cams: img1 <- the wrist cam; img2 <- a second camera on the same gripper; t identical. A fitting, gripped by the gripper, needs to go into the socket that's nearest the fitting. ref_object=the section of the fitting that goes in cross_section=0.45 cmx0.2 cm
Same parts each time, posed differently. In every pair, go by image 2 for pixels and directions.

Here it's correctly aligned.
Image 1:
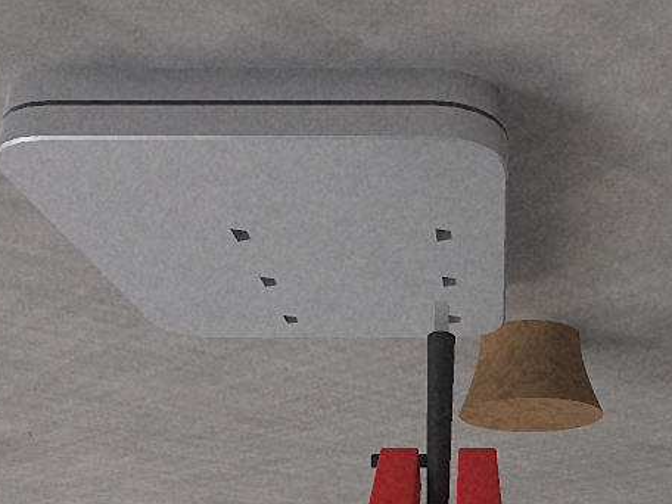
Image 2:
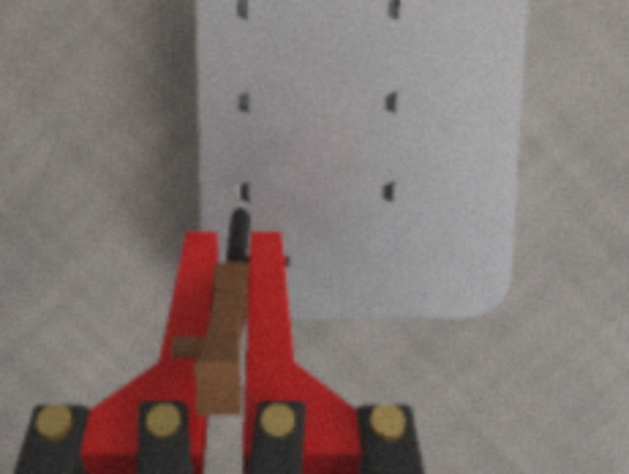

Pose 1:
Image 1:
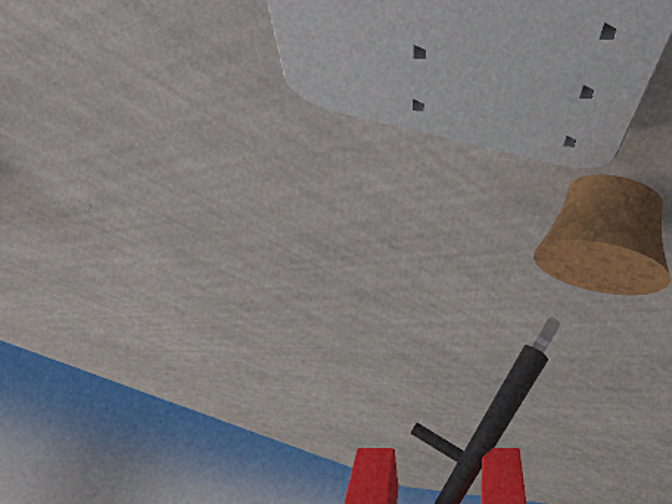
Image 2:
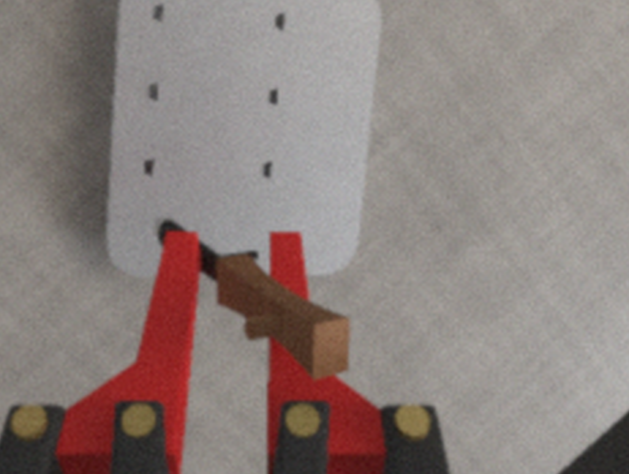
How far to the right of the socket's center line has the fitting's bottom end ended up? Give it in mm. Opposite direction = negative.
-1

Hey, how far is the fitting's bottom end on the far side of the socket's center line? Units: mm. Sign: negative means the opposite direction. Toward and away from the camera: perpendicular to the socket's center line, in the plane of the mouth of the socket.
-2

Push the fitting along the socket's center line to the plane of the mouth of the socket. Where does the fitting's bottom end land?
[144, 158]

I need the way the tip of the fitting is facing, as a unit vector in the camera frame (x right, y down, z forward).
[-0.51, -0.11, 0.85]

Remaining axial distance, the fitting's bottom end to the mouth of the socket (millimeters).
50 mm
